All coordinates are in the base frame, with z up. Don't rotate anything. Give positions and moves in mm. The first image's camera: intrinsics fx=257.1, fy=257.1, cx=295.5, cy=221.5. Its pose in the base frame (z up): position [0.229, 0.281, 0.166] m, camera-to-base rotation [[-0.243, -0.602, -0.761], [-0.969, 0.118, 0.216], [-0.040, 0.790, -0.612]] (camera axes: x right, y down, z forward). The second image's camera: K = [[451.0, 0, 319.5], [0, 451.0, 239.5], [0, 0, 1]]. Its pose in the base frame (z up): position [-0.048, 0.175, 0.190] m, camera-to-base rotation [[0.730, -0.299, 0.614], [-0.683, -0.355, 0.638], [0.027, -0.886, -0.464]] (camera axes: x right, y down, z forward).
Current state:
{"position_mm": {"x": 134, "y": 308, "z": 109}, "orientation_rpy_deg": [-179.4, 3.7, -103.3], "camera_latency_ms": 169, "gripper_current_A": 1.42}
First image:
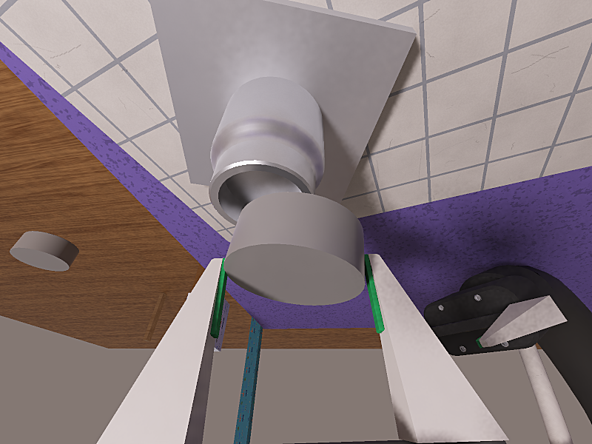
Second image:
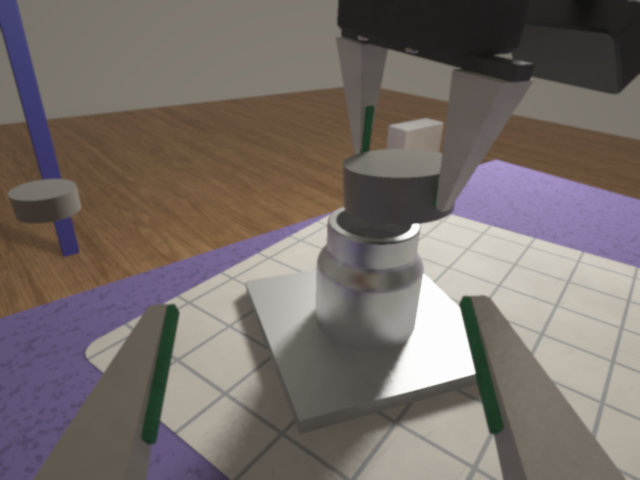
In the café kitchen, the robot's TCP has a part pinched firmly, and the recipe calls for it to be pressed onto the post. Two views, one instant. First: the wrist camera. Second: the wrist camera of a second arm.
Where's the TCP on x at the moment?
134 mm
